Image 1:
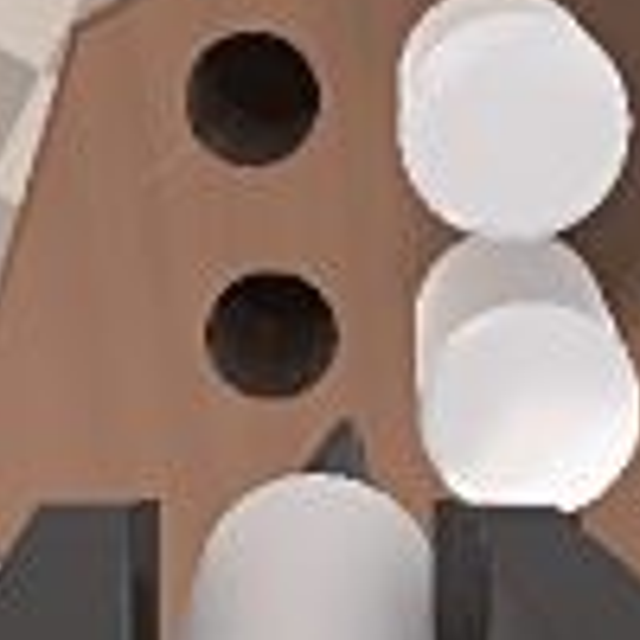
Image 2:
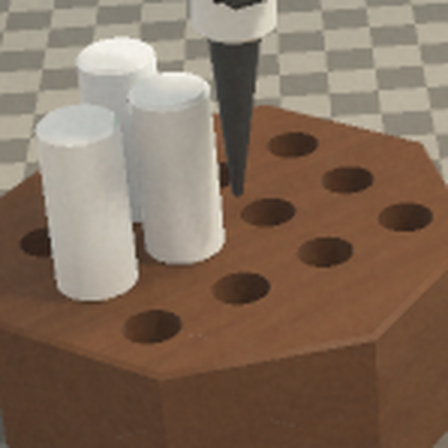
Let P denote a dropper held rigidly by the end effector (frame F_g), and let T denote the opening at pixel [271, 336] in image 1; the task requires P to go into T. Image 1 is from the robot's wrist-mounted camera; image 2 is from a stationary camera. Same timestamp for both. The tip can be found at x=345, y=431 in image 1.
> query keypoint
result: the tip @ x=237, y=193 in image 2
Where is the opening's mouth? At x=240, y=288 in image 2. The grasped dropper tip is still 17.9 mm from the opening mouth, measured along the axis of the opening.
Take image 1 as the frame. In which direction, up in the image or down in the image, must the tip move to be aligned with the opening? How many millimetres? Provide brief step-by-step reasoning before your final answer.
Tip at x=345, y=431, opening at x=271, y=336
Gap along the axis ≈ 17.9 mm
Pushed straight in, it lands at x=349, y=387
Its miss has a component of 49.5 px down in the image
Scale that way ≈ 10.51 px/mm
Offset = 49.5 / 10.51 = 4.7 mm
So: 4.7 mm up

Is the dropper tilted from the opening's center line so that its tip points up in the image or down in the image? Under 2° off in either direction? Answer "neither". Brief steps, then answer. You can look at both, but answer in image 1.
Tip at x=345, y=431
30 mm back along its center line: x=325, y=544
If it were straight, that would be at x=338, y=524
The difference has a component of 19.8 px down in the image
At about 12.82 px/mm, that's 19.8 / 12.82 = 1.5 mm
Its back end leans asin(1.5 / 30) = 3° that way, so its tip points up in the image
So: up
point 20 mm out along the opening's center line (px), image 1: x=260, y=382
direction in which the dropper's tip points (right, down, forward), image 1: [0.12, -0.32, 0.94]
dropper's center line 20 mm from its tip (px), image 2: x=235, y=109
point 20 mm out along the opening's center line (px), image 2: x=233, y=206
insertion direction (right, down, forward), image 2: [0.04, 0.87, 0.48]
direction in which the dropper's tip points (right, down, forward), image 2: [-0.02, 0.88, 0.48]
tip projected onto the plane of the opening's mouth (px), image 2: x=244, y=266

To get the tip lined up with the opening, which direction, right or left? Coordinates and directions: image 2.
left

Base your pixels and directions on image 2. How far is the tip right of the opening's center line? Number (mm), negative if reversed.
+1.1

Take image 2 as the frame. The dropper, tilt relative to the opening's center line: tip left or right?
left
